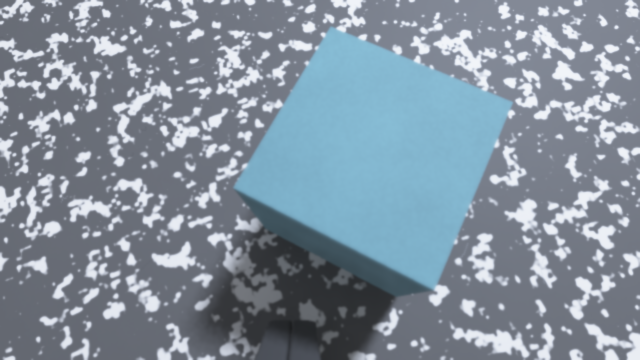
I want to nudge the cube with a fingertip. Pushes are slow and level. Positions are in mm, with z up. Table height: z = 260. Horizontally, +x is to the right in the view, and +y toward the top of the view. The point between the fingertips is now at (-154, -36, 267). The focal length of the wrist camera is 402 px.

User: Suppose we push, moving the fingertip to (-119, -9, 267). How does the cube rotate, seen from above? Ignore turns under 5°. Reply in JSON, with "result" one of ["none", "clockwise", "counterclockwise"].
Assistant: {"result": "counterclockwise"}
